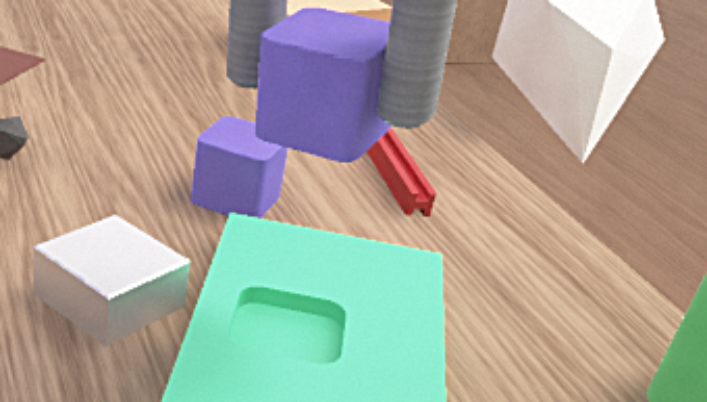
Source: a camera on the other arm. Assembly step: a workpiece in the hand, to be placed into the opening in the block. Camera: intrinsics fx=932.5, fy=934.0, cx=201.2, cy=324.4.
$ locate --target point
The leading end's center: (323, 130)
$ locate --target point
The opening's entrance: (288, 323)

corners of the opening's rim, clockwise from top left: (242, 282), (348, 303), (339, 368), (224, 344)
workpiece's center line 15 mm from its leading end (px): (329, 73)
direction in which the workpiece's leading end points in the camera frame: [-0.03, 0.80, 0.60]
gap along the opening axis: 61 mm
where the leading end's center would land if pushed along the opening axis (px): (285, 323)
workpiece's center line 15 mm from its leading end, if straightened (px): (334, 73)
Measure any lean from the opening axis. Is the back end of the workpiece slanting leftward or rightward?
It slants leftward.
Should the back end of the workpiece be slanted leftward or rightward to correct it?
It should be slanted rightward.
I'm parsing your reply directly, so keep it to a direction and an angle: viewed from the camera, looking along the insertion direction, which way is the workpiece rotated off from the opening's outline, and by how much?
clockwise 19.6°
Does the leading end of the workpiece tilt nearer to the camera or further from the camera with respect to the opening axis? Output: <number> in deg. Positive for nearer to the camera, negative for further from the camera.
-1.9
